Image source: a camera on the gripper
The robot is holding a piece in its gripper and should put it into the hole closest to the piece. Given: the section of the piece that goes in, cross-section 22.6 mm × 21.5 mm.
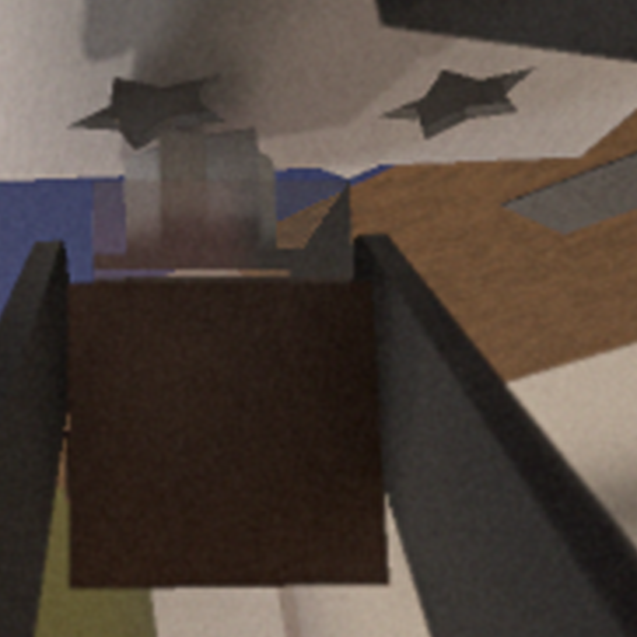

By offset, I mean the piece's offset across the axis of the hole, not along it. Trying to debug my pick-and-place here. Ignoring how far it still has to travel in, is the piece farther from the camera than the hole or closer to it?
Farther
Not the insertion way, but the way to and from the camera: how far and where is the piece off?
7.5 mm too far from the camera
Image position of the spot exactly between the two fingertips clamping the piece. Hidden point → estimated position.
(208, 295)
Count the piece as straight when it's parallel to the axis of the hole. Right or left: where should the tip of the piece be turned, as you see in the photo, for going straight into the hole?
left
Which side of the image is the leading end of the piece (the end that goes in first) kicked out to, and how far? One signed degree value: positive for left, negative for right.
-7°
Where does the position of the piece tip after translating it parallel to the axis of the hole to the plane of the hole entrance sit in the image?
(198, 127)
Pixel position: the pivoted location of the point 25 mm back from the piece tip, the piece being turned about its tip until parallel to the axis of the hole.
(227, 308)
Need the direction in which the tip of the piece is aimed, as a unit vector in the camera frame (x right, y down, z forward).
[-0.01, -0.98, 0.19]
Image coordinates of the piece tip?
(201, 149)
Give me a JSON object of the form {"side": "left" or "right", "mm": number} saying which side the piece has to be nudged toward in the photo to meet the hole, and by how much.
{"side": "left", "mm": 6.2}
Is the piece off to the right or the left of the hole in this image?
The right
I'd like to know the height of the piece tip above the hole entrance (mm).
3.6
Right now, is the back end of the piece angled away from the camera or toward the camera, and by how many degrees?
Away from the camera, 5 degrees
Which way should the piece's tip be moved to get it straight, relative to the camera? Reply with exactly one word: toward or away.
away
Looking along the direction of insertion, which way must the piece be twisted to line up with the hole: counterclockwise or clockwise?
clockwise
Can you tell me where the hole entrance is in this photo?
(152, 111)
